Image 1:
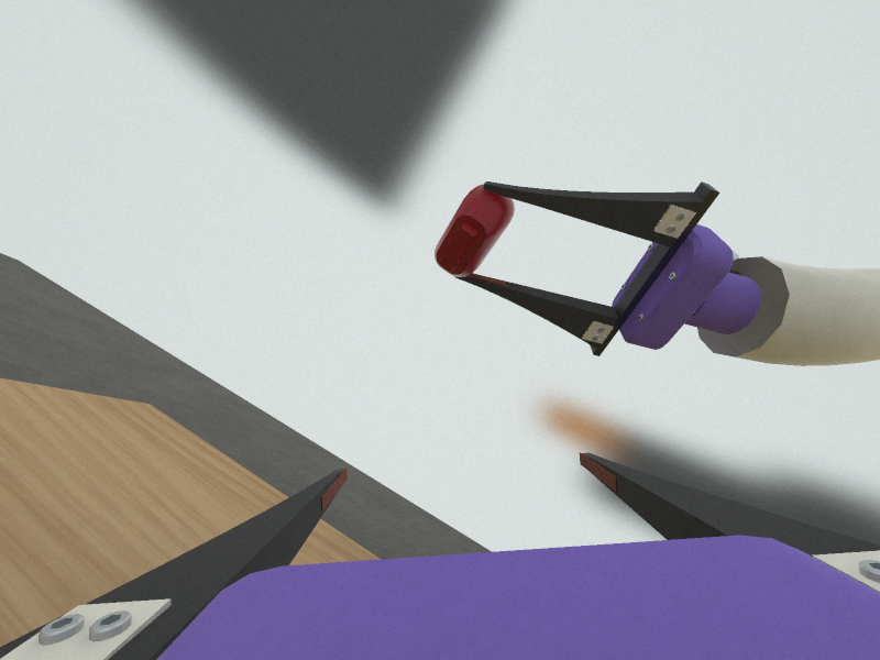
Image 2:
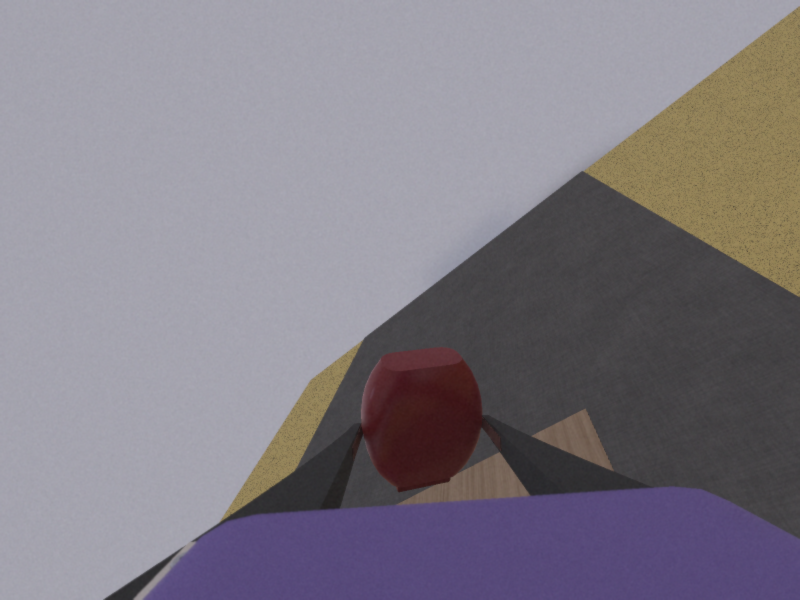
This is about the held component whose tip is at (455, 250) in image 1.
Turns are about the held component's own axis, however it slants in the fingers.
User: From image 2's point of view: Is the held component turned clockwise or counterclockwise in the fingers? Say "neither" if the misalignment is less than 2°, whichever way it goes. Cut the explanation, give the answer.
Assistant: counterclockwise

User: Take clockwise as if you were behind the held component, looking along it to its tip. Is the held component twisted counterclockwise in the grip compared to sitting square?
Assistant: yes

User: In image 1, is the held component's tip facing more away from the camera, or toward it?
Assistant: toward

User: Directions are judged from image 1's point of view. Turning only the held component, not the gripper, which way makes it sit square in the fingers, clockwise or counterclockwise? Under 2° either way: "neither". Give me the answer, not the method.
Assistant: counterclockwise
